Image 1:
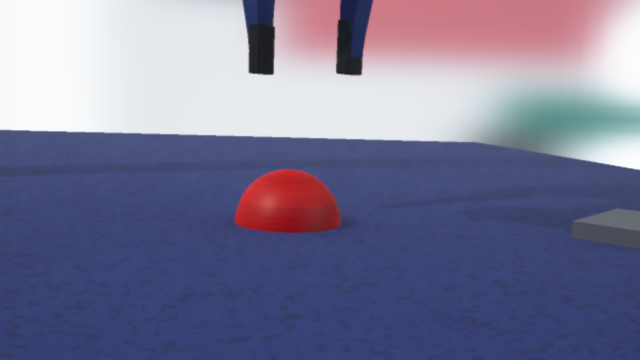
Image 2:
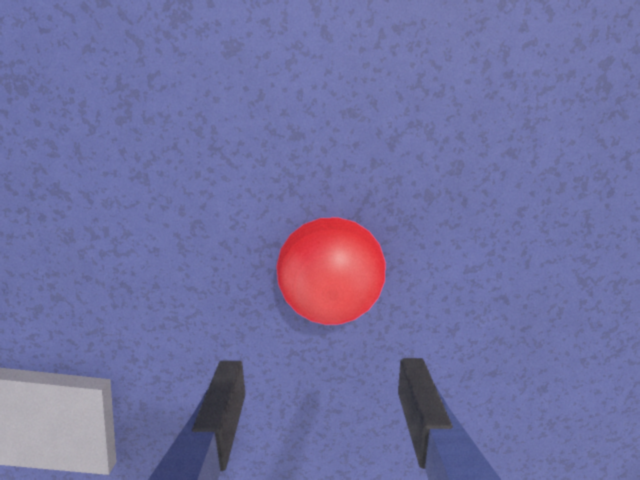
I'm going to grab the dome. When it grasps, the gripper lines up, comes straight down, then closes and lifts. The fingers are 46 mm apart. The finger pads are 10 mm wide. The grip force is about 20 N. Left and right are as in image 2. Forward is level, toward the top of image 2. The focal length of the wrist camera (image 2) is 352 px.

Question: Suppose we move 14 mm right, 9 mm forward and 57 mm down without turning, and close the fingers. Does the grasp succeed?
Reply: No.

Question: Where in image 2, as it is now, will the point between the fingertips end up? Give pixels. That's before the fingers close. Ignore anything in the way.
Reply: [353, 269]

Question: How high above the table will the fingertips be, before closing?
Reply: 18 mm

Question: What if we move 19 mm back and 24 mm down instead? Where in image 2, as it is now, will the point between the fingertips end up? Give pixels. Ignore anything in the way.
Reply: [320, 373]

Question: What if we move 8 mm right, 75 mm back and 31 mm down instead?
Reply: [339, 464]

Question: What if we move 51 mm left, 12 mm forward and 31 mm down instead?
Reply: [182, 292]

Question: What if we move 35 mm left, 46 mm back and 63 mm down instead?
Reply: [252, 364]
